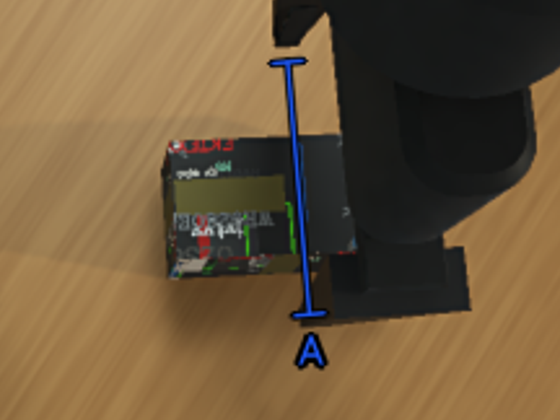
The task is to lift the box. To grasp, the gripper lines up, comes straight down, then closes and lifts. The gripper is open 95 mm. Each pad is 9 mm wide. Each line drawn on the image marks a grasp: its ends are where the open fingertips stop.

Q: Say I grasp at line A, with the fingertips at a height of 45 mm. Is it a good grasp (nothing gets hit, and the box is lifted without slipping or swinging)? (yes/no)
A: no
